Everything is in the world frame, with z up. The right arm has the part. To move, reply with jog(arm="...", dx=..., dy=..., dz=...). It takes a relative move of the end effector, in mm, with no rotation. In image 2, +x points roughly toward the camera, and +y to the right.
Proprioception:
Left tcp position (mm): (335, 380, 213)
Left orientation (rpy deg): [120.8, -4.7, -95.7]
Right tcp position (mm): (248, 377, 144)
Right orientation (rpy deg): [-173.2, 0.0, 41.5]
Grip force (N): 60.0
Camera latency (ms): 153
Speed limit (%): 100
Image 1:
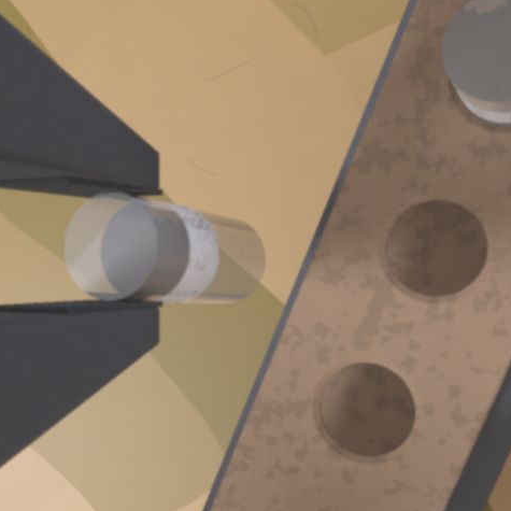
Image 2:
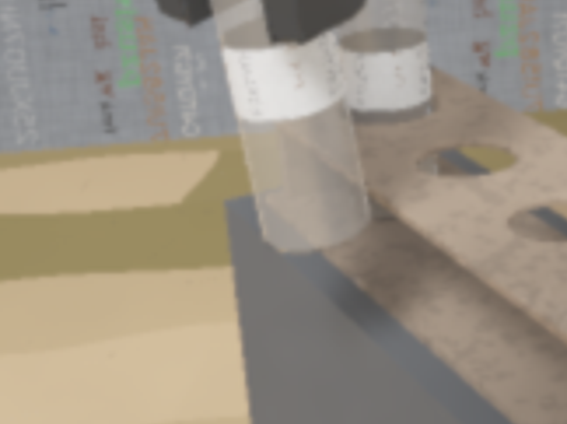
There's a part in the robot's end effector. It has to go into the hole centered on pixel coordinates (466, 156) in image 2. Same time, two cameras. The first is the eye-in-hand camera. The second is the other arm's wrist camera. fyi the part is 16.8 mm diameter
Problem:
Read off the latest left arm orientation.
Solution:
[120.8, -4.7, -95.7]

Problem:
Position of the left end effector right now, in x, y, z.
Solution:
(335, 380, 213)
